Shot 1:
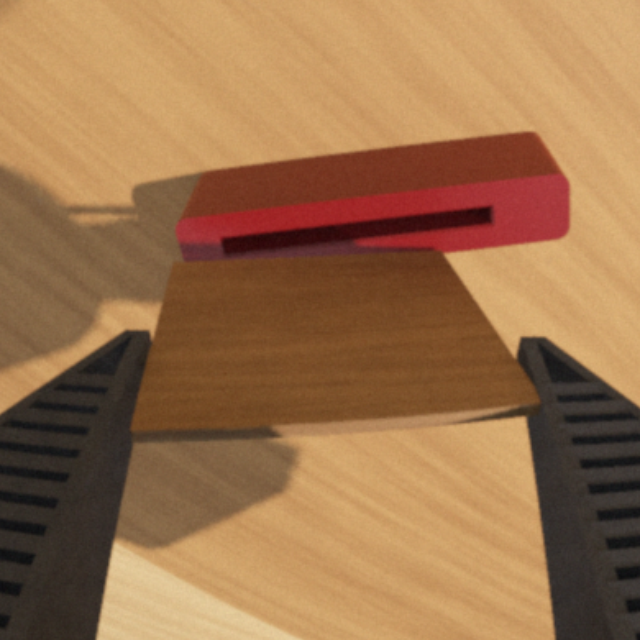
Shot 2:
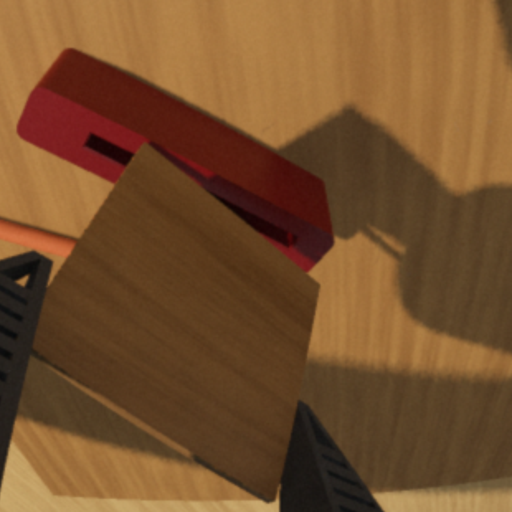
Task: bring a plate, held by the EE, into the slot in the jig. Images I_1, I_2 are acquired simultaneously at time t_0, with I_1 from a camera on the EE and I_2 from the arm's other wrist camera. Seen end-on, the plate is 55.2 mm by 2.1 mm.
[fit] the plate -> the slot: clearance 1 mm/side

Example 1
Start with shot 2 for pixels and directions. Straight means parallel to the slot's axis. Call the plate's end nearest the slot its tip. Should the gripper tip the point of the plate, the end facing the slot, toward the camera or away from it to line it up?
Away from it

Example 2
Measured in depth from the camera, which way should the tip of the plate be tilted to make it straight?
Away from the camera

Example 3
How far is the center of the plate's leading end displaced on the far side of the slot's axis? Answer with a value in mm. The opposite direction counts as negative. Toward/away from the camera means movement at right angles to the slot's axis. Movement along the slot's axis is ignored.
2.0

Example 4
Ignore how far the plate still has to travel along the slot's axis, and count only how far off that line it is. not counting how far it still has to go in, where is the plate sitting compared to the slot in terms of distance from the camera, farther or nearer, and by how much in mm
farther, 2.0 mm

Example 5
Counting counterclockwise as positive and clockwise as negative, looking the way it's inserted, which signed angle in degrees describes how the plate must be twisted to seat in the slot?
8.4°

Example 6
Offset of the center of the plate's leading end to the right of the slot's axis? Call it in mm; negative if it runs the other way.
9.9

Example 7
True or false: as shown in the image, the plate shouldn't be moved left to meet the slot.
False

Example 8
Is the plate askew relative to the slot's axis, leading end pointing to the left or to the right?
Right
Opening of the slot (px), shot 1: [355, 232]
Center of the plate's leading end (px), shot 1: [308, 261]
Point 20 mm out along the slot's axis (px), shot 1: [354, 283]
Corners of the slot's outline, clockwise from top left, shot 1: [219, 239], [491, 207], [492, 224], [223, 256]
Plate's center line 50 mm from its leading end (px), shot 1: [335, 391]
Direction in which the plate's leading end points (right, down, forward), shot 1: [-0.12, -0.31, 0.94]
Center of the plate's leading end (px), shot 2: [235, 218]
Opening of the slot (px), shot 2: [195, 194]
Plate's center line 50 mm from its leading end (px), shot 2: [169, 390]
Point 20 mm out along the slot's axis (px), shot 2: [187, 247]
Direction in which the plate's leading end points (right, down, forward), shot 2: [0.28, -0.63, 0.72]
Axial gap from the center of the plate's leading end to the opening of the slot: 5.4 mm
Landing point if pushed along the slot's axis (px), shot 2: [235, 204]
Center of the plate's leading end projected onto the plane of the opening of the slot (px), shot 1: [310, 247]

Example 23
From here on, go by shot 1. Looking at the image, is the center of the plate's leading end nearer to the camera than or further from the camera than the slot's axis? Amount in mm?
Further, 4.5 mm

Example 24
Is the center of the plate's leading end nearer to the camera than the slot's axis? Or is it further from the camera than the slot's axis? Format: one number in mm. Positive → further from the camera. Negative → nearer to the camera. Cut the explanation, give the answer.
4.5
